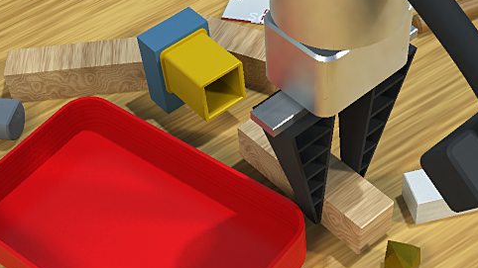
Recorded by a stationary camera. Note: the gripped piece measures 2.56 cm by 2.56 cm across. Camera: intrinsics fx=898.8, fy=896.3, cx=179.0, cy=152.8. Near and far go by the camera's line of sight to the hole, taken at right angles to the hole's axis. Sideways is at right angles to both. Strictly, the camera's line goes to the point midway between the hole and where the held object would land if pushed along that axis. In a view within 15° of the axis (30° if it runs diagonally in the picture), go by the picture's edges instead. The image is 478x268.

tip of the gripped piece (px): [253, 129]
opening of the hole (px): [224, 92]
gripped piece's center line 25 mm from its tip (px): [281, 152]
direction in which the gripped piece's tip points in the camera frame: [-0.62, -0.55, 0.56]
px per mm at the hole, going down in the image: 1.6
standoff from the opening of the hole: 2.7 cm
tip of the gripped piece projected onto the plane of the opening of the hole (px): [227, 107]
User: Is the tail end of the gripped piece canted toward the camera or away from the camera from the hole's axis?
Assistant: away
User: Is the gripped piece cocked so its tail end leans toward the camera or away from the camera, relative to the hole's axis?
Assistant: away
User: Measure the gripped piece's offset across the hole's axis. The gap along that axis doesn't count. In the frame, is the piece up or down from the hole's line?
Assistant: It's down from the line in the frame.
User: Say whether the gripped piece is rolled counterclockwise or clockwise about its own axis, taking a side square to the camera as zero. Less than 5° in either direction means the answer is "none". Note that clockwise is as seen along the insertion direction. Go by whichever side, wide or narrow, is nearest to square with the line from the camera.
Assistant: clockwise
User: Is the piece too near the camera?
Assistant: No
